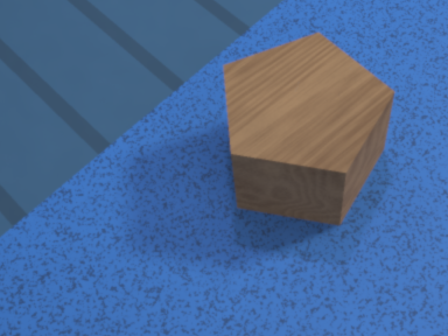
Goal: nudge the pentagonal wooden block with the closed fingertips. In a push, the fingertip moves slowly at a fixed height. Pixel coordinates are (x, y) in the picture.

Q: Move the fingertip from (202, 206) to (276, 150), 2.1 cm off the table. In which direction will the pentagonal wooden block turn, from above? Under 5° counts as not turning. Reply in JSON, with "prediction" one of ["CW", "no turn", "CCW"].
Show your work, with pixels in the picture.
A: In the picture, it goes mostly right.
The center of mass is at (302, 130).
The push's line passes through the center of mass.
Pushing right, through the center of mass, slides it with almost no turn.
Answer: {"prediction": "no turn"}
